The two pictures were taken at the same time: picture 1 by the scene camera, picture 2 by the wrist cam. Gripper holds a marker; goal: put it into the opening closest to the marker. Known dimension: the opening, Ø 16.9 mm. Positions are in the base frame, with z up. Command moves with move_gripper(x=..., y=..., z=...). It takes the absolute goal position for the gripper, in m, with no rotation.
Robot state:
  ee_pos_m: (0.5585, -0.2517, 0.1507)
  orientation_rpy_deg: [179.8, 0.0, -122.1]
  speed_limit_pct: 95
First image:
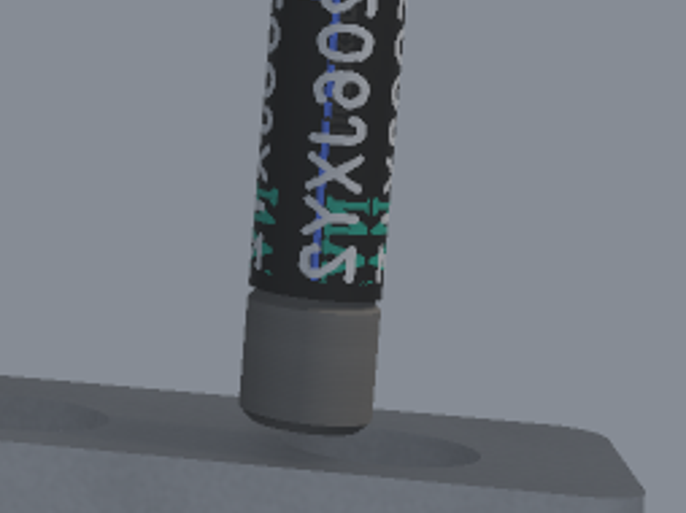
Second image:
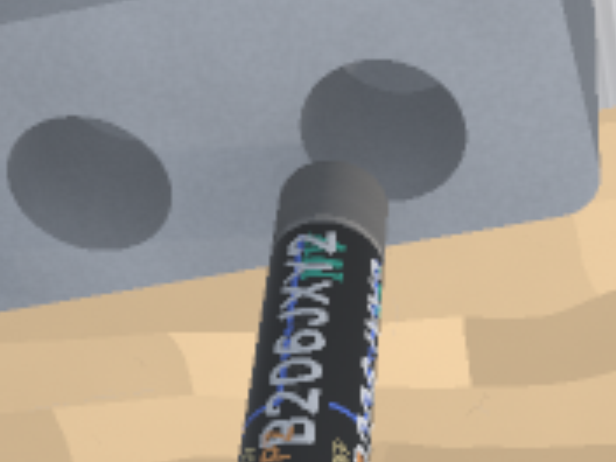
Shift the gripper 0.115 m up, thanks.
move_gripper(x=0.5585, y=-0.2517, z=0.2657)
